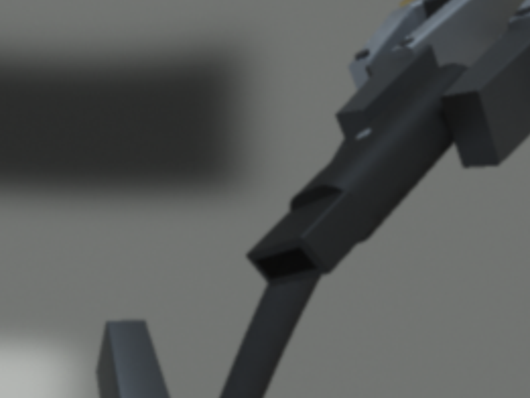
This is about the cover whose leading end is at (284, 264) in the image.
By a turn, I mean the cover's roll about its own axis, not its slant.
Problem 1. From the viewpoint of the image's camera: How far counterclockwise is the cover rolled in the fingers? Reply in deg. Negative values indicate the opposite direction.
+19
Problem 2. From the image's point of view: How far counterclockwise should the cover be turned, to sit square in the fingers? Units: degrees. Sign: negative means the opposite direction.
-19
